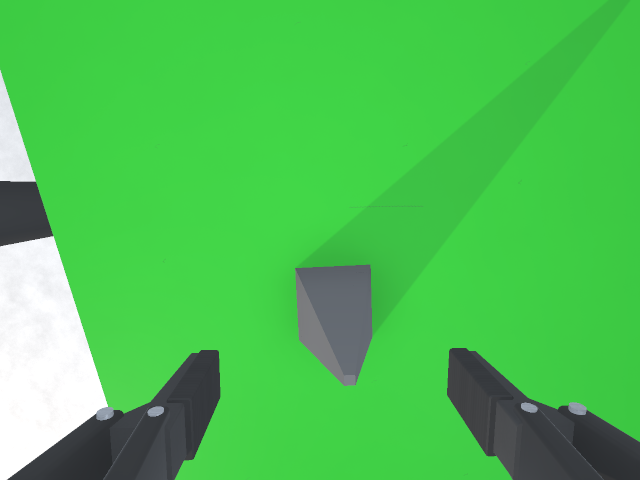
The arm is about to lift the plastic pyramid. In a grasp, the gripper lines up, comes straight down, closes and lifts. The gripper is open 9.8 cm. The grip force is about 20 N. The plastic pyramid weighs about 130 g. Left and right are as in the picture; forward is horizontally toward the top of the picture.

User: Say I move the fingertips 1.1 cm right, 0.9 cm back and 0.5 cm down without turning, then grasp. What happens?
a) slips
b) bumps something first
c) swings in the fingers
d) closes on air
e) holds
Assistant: d
